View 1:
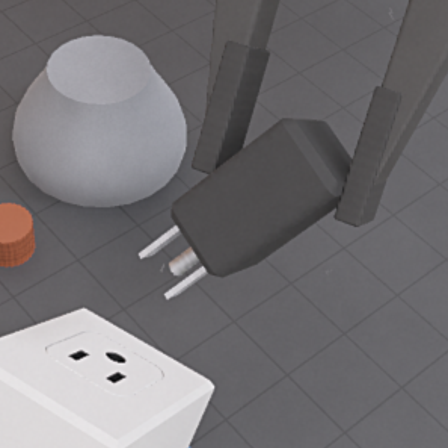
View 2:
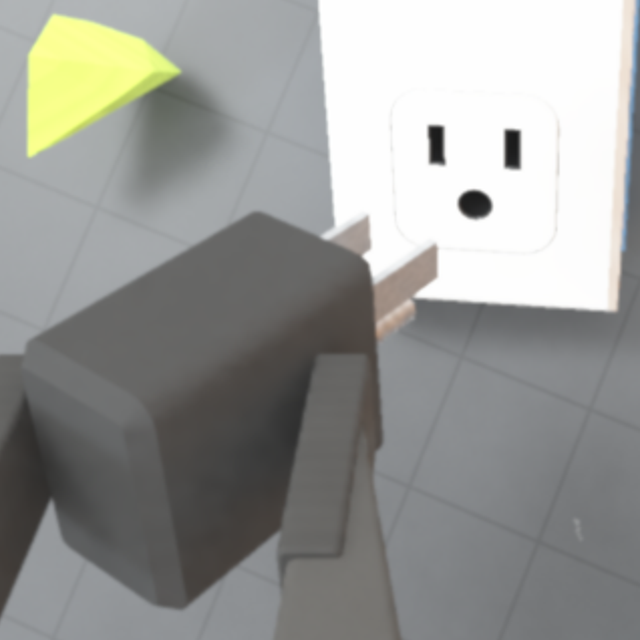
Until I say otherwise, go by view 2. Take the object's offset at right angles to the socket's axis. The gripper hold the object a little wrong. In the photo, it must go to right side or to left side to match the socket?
Right side

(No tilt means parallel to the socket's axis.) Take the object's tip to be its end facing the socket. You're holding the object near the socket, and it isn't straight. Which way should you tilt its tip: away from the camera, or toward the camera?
away

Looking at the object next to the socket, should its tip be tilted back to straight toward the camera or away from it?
Its tip should be tilted back away from the camera.

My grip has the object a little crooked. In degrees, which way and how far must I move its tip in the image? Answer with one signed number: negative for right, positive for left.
28°

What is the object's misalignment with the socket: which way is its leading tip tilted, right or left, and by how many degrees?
Right, 28 degrees
